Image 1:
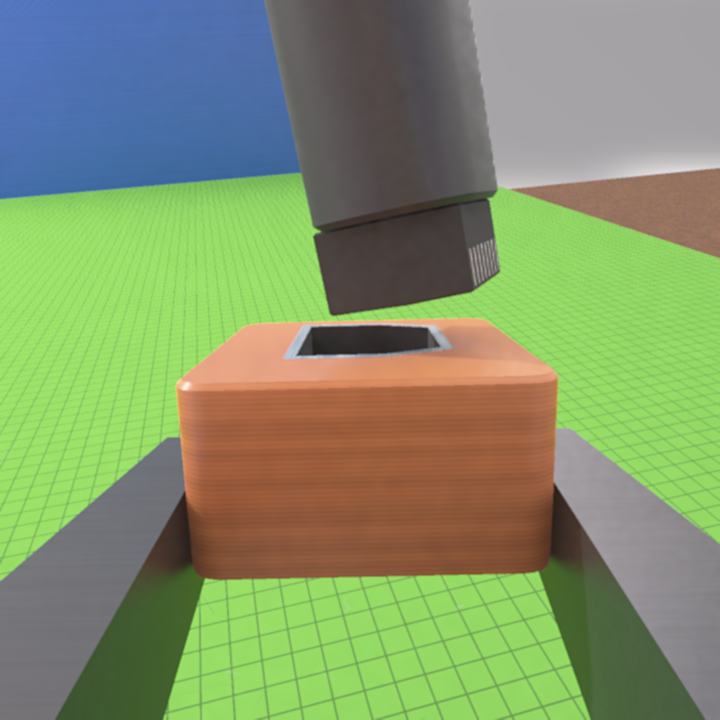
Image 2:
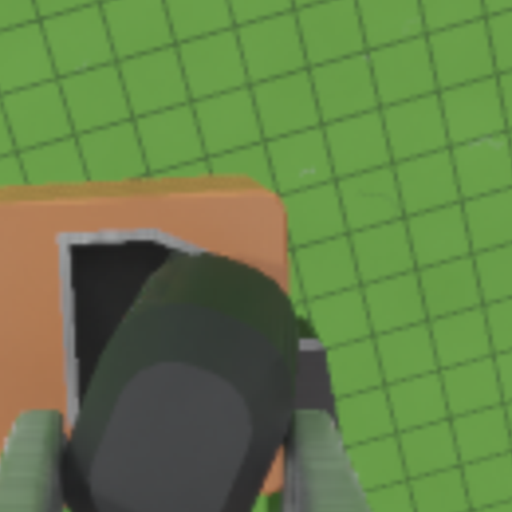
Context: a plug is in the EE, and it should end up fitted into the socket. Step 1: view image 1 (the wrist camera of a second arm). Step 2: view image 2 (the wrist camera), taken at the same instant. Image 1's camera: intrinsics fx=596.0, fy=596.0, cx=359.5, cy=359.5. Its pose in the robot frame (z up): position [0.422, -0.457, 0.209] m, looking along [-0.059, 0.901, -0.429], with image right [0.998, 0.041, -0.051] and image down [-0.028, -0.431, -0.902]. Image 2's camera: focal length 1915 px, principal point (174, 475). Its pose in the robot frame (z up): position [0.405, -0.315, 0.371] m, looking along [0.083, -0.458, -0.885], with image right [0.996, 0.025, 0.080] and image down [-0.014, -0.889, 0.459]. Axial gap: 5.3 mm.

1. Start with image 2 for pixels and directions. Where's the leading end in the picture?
(205, 351)

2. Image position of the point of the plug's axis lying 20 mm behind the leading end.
(192, 390)

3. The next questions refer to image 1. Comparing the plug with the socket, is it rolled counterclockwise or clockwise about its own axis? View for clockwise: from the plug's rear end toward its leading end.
clockwise

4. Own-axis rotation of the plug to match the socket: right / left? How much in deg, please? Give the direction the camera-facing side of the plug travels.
24 degrees right

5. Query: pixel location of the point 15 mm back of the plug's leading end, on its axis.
(398, 148)

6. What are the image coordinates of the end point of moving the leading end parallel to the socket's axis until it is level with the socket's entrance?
(424, 340)

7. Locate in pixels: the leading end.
(424, 291)

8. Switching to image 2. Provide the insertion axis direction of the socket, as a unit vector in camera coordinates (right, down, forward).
[-0.10, -0.24, 0.96]

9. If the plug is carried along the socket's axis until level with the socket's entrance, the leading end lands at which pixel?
(199, 342)

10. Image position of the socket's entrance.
(142, 326)

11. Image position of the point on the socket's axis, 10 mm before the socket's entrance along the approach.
(150, 343)

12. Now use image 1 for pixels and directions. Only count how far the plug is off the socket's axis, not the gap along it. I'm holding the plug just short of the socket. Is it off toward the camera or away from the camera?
It's off toward the camera.

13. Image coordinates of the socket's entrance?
(369, 338)

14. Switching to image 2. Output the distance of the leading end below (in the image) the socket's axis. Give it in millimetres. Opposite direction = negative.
1.8

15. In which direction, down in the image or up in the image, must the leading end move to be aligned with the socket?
up

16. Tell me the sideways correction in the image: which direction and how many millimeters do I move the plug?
Left, 6.1 mm
